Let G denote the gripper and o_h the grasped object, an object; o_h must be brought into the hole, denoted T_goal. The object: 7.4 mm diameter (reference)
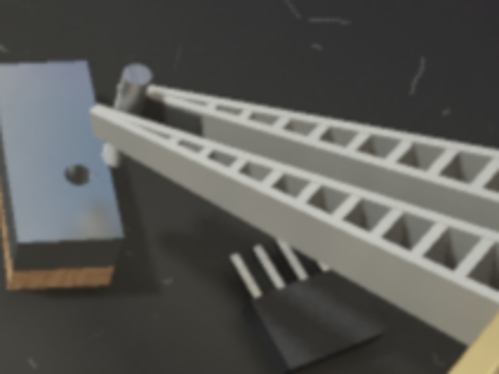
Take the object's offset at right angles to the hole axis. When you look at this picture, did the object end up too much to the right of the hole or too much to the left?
right
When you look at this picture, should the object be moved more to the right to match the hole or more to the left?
left
